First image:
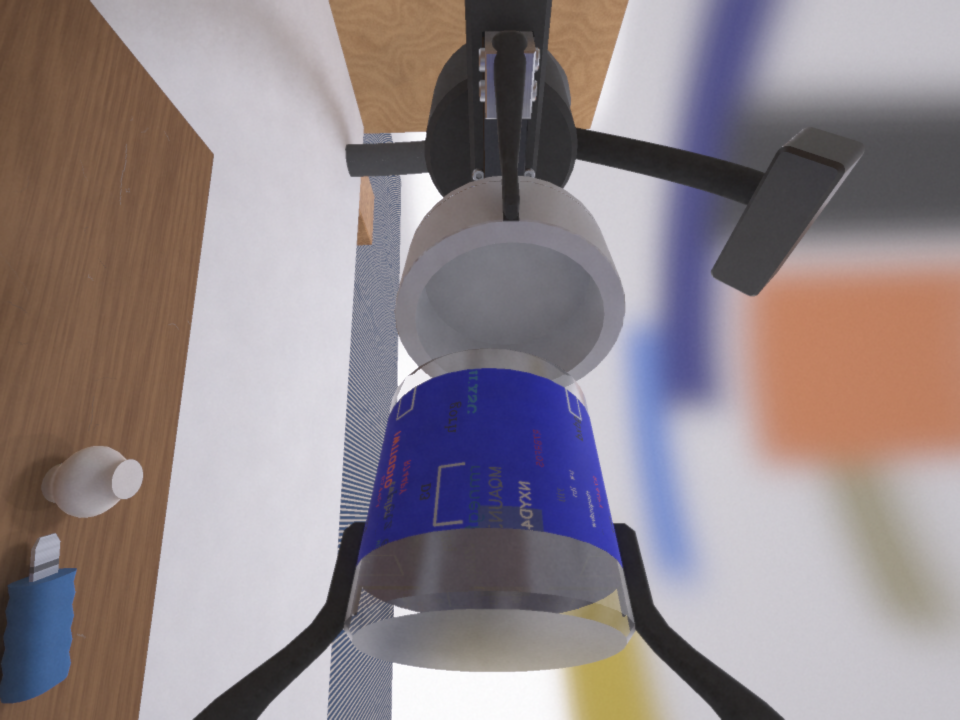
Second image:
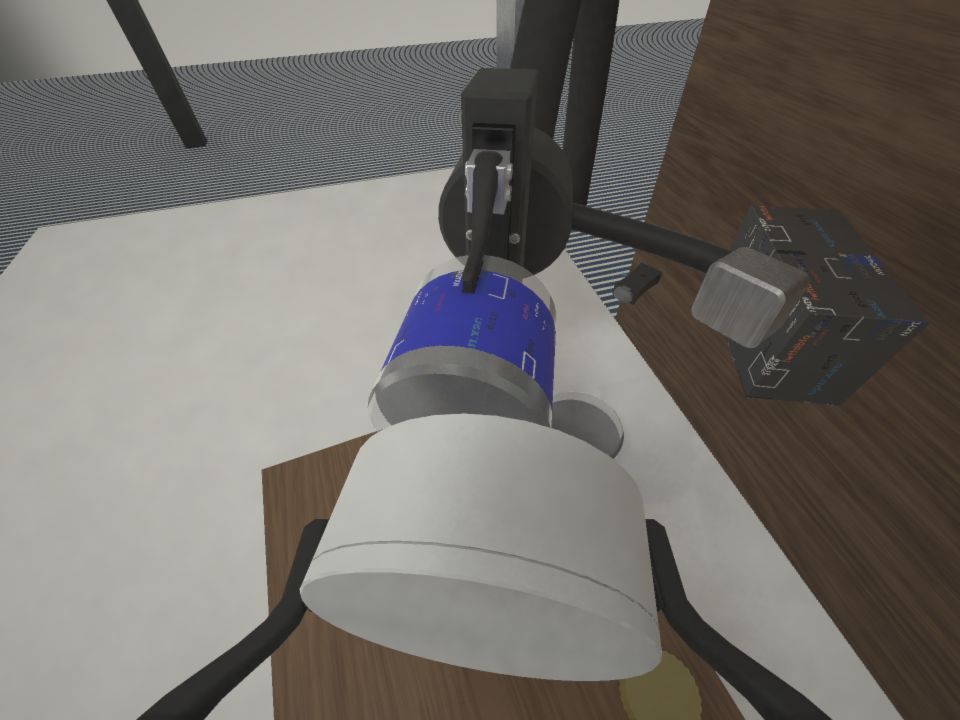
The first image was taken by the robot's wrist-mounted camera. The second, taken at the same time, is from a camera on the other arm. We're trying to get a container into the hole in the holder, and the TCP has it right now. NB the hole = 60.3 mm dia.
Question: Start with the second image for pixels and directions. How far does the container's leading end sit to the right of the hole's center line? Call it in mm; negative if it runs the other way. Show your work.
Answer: Leading end at (456, 434), hole at (492, 501)
Gap along the axis ≈ 23.7 mm
Pushed straight in, it lands at (439, 504)
Its miss has a component of 51.5 px to the left
Scale that way ≈ 3.74 px/mm
Offset = 51.5 / 3.74 = 13.8 mm
Answer: -13.8
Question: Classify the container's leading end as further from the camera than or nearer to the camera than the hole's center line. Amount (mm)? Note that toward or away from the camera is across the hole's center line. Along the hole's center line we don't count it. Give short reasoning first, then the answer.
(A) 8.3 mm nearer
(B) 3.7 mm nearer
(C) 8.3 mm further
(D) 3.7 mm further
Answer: The second image: leading end at (456, 434), hole at (492, 501)
The first image: leading end at (488, 414), hole at (509, 327)
Let g be the gap along the axis, d the offset away from the second image's camera, and s the offset to the right in the second image
s ≈ -13.8 mm
In the second image it looks 18.1 mm out along the axis: 0.9 g - 0.44 d - 0.03 s = 18.1
In the first image it looks -7.7 mm across the axis (right is positive): -1.0 d - 0.04 s = -7.7
Solving: g = 23.7 mm, d = 8.3 mm
Answer: C
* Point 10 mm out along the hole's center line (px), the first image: (510, 348)
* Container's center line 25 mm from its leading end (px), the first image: (488, 488)
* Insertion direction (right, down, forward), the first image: [0.01, -0.70, 0.71]
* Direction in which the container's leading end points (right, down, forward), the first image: [0.01, -0.70, 0.71]
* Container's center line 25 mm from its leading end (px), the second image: (470, 376)
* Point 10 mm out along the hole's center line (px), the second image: (497, 467)
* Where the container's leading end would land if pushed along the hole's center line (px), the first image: (488, 359)
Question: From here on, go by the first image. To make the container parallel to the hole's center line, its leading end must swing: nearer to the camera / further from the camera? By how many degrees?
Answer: 0°
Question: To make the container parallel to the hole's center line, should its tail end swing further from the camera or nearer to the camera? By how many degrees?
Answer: 0°
